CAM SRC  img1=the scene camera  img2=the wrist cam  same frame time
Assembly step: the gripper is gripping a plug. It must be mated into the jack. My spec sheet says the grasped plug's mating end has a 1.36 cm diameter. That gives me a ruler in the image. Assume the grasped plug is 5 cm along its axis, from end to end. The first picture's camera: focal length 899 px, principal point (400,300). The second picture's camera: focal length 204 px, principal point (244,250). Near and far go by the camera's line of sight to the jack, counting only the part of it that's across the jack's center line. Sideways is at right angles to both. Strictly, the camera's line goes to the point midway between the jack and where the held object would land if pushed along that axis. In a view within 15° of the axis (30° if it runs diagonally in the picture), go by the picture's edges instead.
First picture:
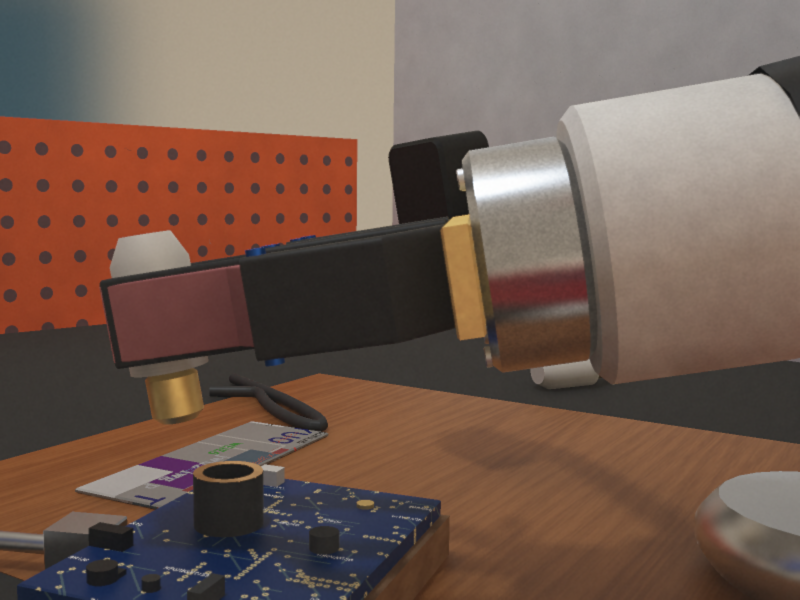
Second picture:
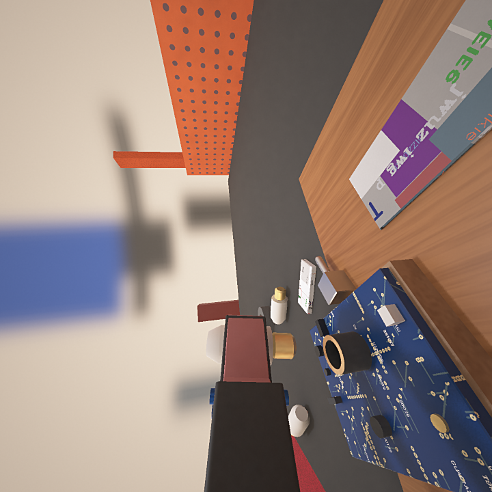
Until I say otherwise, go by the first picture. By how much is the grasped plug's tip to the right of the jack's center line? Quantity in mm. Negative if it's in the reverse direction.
-12.6

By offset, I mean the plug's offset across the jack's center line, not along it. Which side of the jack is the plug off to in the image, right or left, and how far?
Left, 12.6 mm

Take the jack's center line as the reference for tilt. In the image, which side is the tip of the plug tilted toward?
Right

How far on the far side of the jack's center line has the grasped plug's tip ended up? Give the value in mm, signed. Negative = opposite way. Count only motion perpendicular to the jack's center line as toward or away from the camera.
-3.6

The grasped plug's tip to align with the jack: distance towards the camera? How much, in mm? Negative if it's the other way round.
-3.6
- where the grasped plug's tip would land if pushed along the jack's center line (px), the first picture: (180,478)
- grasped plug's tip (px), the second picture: (294,345)
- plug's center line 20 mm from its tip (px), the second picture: (259,344)
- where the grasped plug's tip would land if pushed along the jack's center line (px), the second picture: (319,341)
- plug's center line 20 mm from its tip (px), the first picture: (165,345)
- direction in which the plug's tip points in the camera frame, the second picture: [1.00, 0.04, 0.03]
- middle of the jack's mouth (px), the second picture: (332,354)
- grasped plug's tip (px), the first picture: (179,419)

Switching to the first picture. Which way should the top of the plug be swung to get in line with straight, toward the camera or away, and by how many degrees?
Toward the camera, 3°

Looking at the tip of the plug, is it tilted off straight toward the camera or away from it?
Toward
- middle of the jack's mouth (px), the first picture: (228,471)
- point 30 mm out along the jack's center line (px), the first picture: (227,363)
